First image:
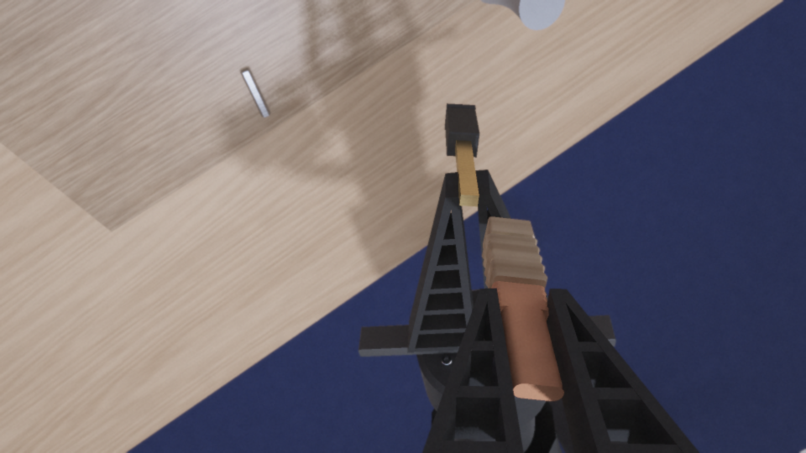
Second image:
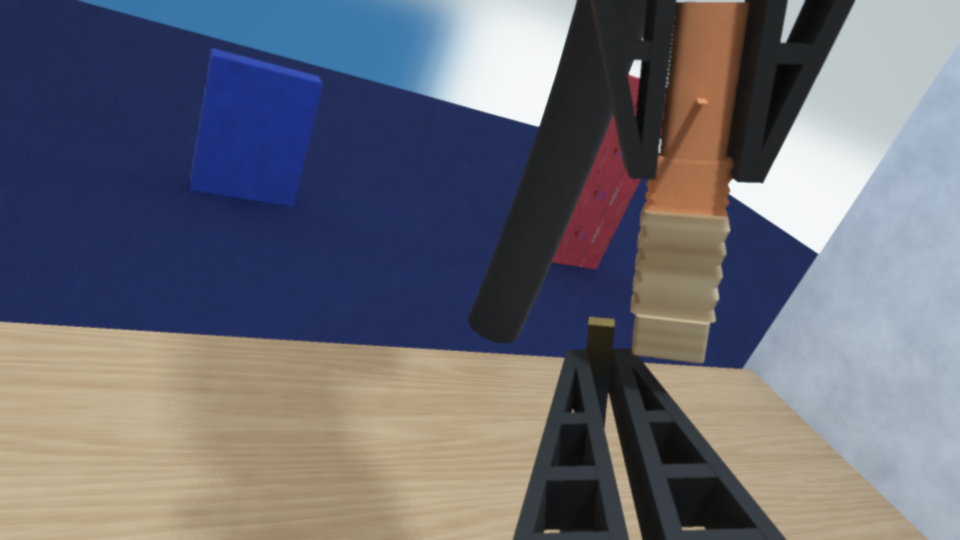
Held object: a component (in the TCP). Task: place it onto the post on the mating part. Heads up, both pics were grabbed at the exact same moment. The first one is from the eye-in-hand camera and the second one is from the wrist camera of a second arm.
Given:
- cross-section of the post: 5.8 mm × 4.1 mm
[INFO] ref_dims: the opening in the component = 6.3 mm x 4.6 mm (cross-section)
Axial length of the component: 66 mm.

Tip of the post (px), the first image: (469, 200)
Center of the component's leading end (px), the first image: (506, 233)
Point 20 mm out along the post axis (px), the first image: (473, 235)
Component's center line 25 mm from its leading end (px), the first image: (515, 281)
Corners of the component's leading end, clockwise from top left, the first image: (488, 215), (531, 220), (522, 250), (482, 246)
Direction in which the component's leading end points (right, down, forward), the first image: [0.04, -0.56, 0.83]
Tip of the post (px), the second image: (601, 321)
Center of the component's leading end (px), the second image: (666, 346)
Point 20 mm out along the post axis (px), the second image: (609, 237)
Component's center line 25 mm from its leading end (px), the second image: (682, 230)
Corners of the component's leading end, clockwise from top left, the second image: (633, 330), (700, 337), (704, 364), (631, 355)
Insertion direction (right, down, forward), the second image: [-0.02, 0.93, 0.36]
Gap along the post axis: 1 mm
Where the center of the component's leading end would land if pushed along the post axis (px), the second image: (666, 350)
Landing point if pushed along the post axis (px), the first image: (505, 232)
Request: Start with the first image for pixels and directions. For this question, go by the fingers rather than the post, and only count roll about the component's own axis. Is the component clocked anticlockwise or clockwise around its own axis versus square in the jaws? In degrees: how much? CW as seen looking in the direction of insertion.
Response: Clockwise, 8°
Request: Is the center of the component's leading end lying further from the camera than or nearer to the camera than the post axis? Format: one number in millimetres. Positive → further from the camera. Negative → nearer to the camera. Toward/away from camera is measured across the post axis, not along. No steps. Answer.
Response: 14
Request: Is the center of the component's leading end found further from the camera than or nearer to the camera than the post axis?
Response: Further
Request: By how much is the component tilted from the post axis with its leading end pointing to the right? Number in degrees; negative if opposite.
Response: 0
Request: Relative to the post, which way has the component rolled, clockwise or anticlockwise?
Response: Clockwise
